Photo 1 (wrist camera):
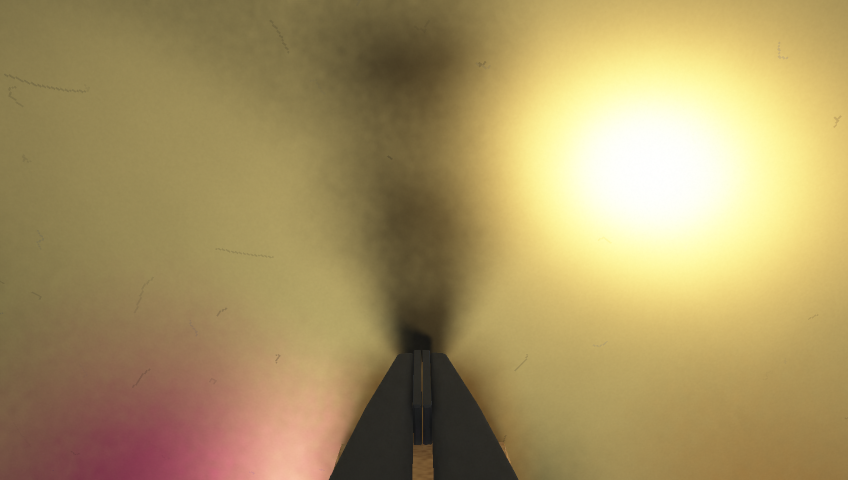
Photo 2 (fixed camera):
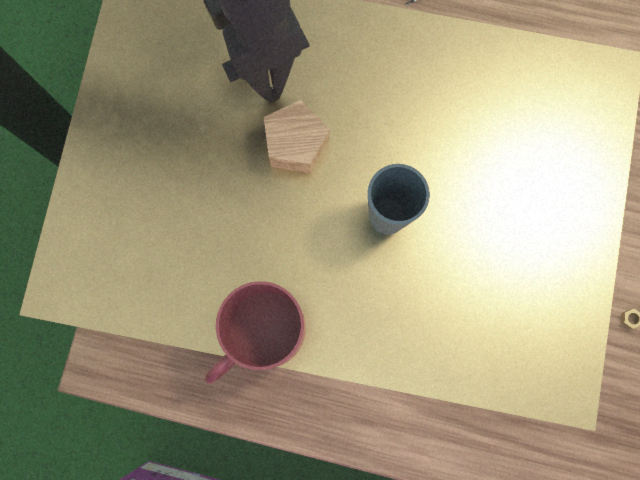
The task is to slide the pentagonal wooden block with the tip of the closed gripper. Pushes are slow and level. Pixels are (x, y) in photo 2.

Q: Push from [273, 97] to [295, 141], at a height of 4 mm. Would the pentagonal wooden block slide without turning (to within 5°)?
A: Yes
